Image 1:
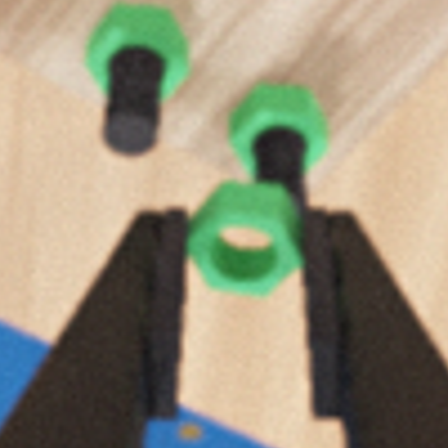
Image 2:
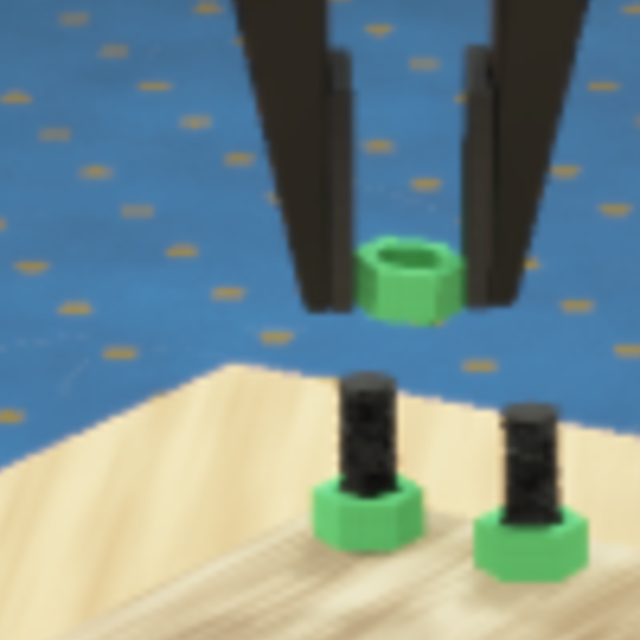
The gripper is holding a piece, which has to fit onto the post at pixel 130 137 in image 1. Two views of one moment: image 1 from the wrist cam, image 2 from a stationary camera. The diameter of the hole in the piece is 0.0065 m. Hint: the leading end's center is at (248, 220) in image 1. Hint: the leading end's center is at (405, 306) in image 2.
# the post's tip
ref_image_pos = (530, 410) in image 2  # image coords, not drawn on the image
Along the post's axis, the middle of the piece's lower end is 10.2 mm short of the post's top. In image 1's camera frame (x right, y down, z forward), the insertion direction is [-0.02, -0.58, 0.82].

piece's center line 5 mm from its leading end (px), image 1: (242, 255)
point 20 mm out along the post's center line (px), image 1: (116, 283)
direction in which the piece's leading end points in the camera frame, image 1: [0.09, -0.52, 0.85]
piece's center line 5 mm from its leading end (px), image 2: (410, 258)
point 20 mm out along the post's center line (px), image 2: (529, 211)
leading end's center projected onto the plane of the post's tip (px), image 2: (407, 407)
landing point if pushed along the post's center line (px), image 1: (248, 150)

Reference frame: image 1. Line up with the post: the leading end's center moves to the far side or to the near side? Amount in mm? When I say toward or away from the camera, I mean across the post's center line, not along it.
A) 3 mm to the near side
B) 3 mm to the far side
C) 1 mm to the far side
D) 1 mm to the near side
D

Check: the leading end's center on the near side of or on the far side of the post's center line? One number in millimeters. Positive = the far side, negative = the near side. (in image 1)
1

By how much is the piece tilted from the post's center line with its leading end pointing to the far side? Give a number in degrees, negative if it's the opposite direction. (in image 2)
4

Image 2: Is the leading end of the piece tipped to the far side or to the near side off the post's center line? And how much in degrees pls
far side, 4 degrees
